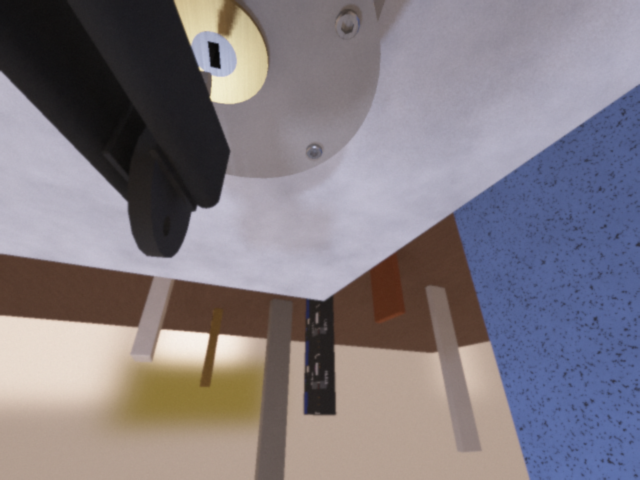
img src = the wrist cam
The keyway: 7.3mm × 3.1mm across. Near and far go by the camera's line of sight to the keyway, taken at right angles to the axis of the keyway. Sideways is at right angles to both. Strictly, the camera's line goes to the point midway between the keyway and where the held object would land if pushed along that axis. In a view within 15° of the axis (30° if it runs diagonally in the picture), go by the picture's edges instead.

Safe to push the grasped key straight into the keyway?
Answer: Yes. It's lined up and straight, so guide it straight in.
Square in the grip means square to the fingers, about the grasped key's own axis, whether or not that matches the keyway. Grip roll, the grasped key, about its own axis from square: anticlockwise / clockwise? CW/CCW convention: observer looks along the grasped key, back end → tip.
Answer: clockwise
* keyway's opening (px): (214, 55)
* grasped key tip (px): (207, 75)
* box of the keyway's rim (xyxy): [207, 40, 221, 69]
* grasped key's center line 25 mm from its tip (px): (186, 138)
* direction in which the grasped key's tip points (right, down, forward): [0.00, -0.86, 0.50]
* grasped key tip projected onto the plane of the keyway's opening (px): (214, 55)
